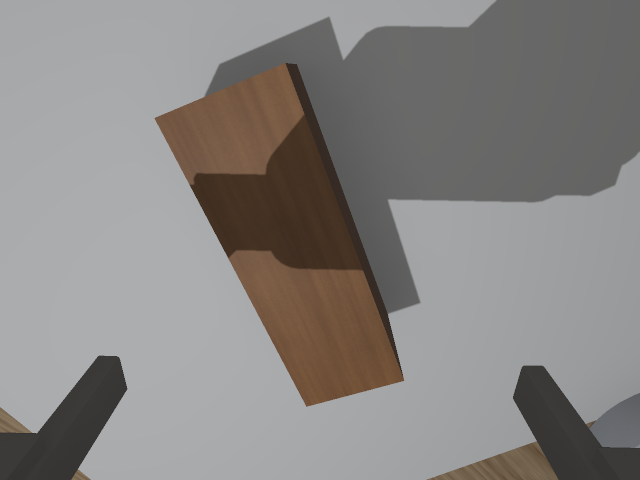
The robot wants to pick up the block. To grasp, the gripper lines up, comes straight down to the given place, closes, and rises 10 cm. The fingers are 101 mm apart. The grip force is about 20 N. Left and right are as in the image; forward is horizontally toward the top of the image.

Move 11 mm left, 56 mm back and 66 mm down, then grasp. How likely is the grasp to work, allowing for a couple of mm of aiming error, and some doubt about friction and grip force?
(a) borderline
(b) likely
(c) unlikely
a

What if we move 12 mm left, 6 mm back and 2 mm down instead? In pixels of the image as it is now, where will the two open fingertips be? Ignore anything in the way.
(87, 384) and (464, 393)

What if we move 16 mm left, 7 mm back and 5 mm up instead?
(55, 408) and (454, 418)

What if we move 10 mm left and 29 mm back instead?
(108, 449) and (459, 458)

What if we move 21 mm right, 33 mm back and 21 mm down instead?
(235, 403) and (532, 410)

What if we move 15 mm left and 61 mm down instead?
(158, 263) and (410, 268)

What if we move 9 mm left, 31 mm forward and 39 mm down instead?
(136, 207) and (454, 213)

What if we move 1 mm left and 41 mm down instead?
(177, 290) and (463, 296)
